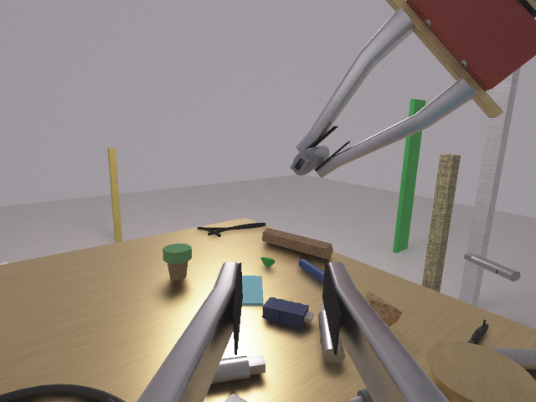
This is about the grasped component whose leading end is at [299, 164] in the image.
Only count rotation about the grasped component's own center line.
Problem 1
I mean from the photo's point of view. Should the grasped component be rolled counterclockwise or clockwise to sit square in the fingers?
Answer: clockwise

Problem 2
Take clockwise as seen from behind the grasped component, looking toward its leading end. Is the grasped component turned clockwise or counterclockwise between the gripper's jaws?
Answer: clockwise

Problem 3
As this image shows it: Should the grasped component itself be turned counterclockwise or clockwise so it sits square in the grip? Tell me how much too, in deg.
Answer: 13 degrees clockwise
